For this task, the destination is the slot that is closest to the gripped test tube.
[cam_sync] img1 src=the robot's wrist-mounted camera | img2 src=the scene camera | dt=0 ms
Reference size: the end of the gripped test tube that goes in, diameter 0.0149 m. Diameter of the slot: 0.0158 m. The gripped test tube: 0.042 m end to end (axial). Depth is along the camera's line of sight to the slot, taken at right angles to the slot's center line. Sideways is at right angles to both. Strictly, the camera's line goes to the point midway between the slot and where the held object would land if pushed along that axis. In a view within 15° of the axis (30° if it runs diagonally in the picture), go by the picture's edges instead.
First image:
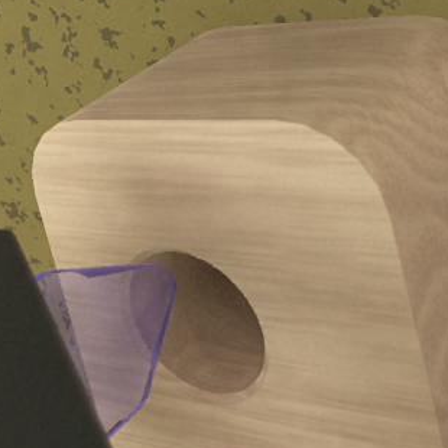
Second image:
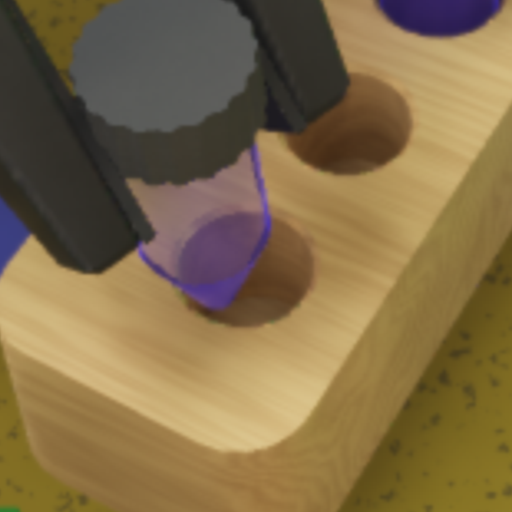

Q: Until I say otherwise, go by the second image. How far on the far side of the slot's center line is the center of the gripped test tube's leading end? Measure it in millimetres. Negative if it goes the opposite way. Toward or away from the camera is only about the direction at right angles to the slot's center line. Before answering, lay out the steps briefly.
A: The second image: tip at (217, 295), slot at (244, 264)
The first image: tip at (160, 280), slot at (190, 326)
Let g be the gap along the axis, d the offset away from the second image's camera, and s the offset to the right in the second image
s ≈ -3.5 mm
In the second image it looks -3.1 mm out along the axis: 0.57 g + 0.82 d + 0.01 s = -3.1
In the first image it looks -0.9 mm out along the axis: 0.73 g + 0.01 d + 0.68 s = -0.9
Solving: g = 2.1 mm, d = -5.2 mm
Answer: -5.2

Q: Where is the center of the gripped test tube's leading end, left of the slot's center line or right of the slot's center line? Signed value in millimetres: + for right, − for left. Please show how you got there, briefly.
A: Tip at (217, 295), slot at (244, 264)
Gap along the axis ≈ 2.2 mm
Pushed straight in, it lands at (218, 306)
Its miss has a component of 30.6 px left
Scale that way ≈ 8.78 px/mm
Offset = 30.6 / 8.78 = 3.5 mm
Answer: -3.5

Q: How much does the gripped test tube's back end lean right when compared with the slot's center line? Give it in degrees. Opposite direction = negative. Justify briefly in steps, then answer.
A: Tip at (217, 295)
30 mm back along its center line: (180, 133)
If it were straight, that would be at (195, 131)
The difference has a component of 15.5 px left
At about 9.8 px/mm, that's 15.5 / 9.8 = 1.6 mm
Its back end leans asin(1.6 / 30) = 3° that way, so its tip points right
Answer: -3
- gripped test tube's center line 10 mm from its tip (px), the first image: (102, 327)
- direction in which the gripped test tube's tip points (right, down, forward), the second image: [0.16, 0.65, 0.74]
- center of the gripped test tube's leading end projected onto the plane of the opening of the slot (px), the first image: (172, 270)
